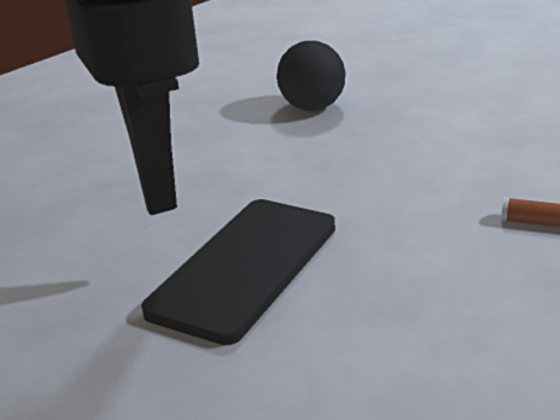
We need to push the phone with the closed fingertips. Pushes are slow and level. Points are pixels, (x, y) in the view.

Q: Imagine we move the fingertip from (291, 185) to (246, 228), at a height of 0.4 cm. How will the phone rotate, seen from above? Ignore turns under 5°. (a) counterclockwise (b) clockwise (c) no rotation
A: a
